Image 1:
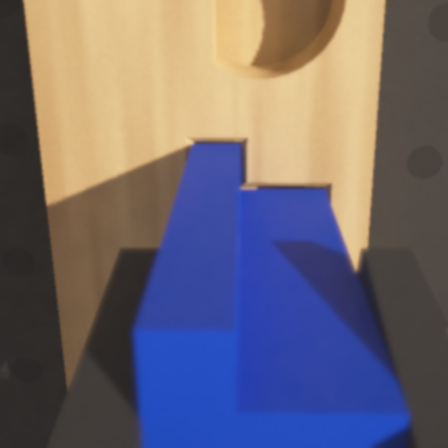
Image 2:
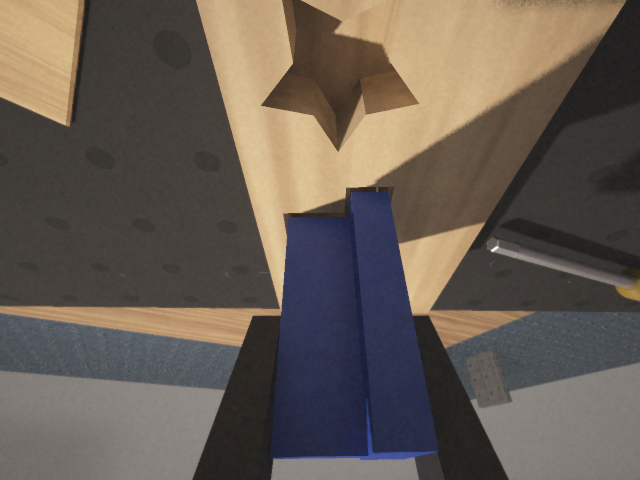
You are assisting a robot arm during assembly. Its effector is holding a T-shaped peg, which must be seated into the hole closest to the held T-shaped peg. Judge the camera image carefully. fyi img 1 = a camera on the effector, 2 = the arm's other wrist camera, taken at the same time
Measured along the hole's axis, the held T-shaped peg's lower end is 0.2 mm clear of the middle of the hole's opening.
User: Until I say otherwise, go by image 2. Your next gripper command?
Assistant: It's lined up and straight, so push it straight in.
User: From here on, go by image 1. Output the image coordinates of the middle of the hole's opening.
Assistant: (259, 205)
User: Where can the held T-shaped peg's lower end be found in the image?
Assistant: (259, 205)
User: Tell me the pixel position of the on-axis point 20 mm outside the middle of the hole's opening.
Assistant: (262, 272)
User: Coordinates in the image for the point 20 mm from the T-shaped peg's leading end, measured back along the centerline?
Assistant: (263, 273)
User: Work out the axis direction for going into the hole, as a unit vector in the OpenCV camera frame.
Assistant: [0.02, -0.27, 0.96]
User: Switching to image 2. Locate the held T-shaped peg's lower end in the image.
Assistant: (335, 225)
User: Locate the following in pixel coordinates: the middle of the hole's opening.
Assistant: (335, 224)
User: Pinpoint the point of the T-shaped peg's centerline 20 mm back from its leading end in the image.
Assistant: (338, 303)
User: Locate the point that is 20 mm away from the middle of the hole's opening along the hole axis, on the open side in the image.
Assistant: (339, 302)
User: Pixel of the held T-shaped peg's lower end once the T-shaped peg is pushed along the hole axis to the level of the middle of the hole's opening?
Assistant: (335, 224)
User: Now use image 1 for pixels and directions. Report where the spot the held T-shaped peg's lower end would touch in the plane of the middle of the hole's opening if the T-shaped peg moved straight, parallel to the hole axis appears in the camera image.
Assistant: (259, 205)
